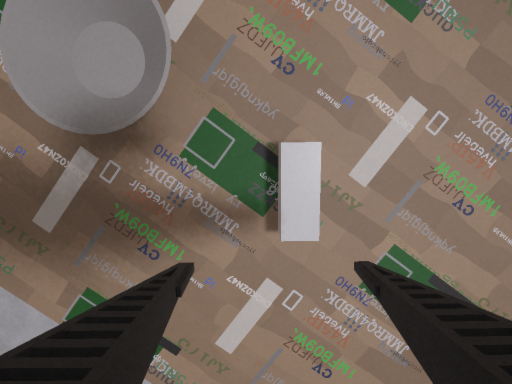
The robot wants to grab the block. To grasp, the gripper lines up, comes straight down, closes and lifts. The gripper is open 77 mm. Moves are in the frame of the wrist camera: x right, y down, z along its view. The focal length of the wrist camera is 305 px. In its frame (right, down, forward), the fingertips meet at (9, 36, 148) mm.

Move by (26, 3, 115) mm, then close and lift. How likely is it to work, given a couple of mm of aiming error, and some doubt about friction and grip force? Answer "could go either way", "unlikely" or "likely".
could go either way
